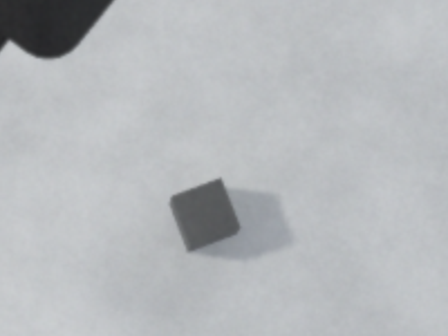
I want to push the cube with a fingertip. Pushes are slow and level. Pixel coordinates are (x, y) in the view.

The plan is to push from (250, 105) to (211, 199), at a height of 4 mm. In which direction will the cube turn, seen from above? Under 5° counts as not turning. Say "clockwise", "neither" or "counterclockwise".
neither
